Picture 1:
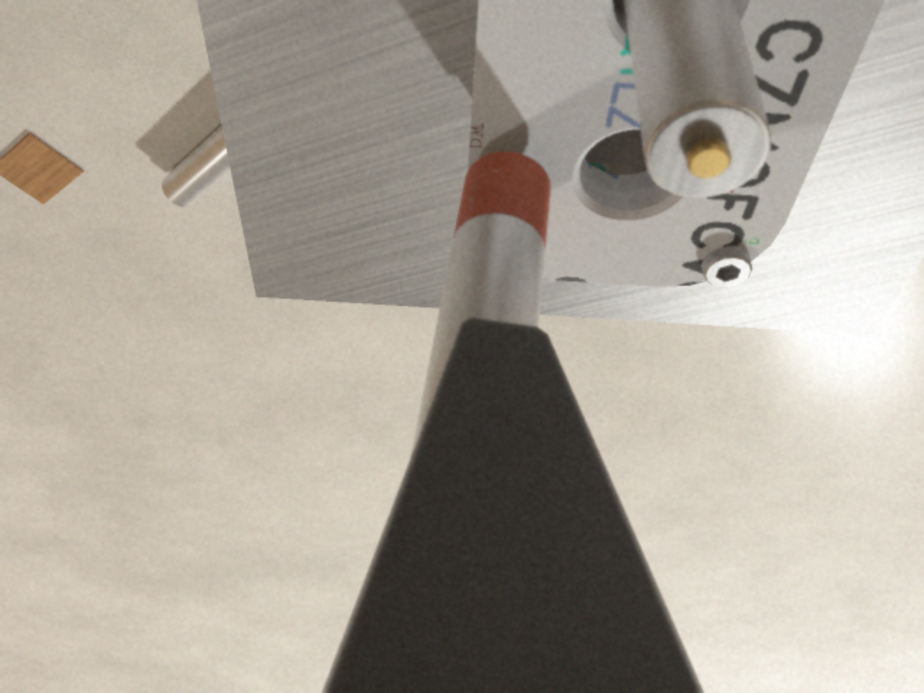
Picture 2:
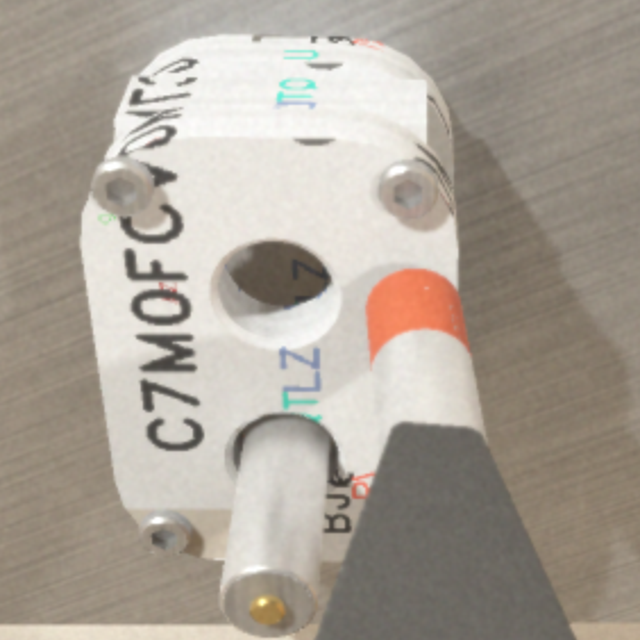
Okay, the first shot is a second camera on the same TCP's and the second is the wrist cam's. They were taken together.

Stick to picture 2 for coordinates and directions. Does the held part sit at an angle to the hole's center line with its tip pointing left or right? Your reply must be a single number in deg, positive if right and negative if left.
-5
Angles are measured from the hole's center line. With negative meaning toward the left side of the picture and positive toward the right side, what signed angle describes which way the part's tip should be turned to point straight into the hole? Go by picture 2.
+5°
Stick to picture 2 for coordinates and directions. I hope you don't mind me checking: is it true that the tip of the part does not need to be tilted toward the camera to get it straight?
Yes
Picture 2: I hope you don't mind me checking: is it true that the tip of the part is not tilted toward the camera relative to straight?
No
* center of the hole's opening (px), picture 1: [632, 176]
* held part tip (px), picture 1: [507, 185]
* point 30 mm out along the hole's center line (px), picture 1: [655, 371]
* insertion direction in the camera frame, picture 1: [0.05, -0.78, 0.63]
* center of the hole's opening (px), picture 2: [275, 295]
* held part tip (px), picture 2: [412, 306]
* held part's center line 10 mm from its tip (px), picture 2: [420, 360]
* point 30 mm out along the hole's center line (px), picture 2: [249, 466]
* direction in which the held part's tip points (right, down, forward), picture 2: [-0.11, -0.59, 0.80]
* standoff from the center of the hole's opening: 3 mm
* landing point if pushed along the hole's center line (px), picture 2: [412, 293]
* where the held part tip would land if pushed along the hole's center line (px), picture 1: [508, 171]
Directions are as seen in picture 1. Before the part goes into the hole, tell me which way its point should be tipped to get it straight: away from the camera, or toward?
Toward
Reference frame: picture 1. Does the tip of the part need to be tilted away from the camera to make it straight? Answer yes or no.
no
